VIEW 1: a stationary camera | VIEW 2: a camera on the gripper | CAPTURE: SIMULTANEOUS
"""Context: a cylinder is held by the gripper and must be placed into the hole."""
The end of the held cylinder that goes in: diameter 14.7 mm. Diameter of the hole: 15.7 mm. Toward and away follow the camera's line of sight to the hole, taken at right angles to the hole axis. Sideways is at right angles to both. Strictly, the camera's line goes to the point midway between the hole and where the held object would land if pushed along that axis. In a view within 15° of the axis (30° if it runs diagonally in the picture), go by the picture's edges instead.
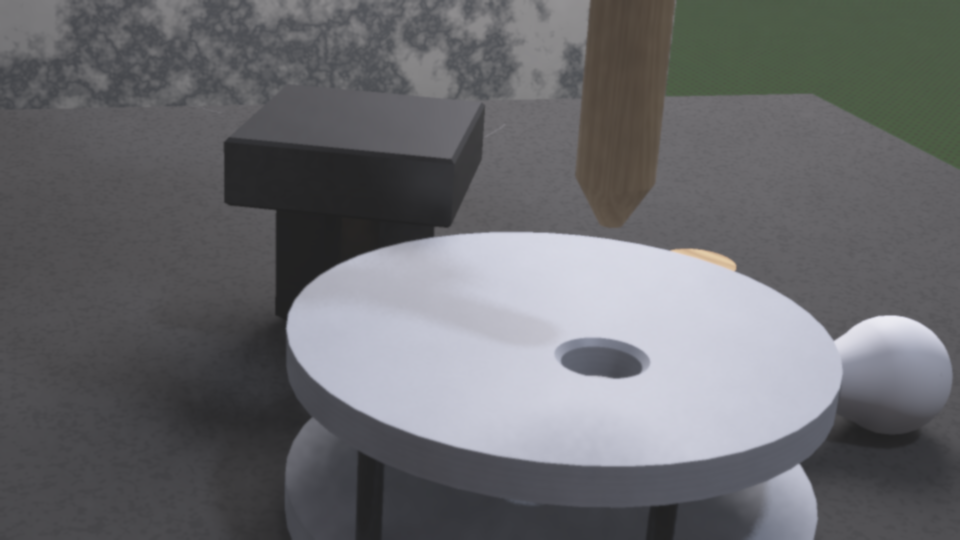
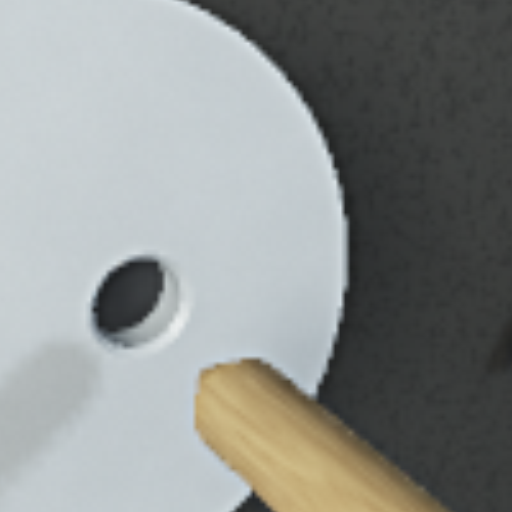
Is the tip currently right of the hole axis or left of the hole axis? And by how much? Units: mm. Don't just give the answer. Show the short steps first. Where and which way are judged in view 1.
Tip at [610, 224], hole at [602, 357]
Gap along the axis ≈ 26.5 mm
Pushed straight in, it lands at [597, 354]
Its miss has a component of 4.8 px left
Scale that way ≈ 5.26 px/mm
Offset = 4.8 / 5.26 = 0.9 mm
=> Left, 0.9 mm

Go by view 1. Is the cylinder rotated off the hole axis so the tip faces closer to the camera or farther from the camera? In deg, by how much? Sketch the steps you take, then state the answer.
If it were straight, the cylinder would be seen about 71° from end-on
It's seen about 71° from end-on
Its rear end leans 71 - 71 = 0°
=> 0 deg

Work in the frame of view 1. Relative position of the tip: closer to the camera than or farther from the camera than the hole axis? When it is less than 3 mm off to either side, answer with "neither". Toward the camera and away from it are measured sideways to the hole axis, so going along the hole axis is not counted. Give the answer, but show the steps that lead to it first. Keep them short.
View 1: tip at [610, 224], hole at [602, 357]
View 2: tip at [210, 378], hole at [141, 306]
Let g be the gap along the axis, d the offset away from view 1's camera, and s the offset to the right in view 1
s ≈ -0.9 mm
In view 1 it looks 24.6 mm out along the axis: 0.91 g + 0.42 d = 24.6
In view 2 it looks 14.4 mm out along the axis: 0.57 g - 0.77 d - 0.28 s = 14.4
Solving: g = 26.5 mm, d = 1.2 mm
=> neither

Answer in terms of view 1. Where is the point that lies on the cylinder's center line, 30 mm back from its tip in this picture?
[626, 64]

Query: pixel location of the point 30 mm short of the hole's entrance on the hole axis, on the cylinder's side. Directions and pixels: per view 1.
[617, 208]

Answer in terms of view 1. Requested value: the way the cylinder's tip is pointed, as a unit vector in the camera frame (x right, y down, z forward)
[-0.06, 0.93, 0.37]

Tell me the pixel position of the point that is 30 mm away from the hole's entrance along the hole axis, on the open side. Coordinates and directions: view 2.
[231, 385]

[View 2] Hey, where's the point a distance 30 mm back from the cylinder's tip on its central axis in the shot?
[319, 476]

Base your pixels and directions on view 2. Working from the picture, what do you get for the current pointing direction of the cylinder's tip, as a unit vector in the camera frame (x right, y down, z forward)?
[-0.56, -0.44, 0.70]

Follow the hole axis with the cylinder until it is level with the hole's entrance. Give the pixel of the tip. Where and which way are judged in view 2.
[132, 309]
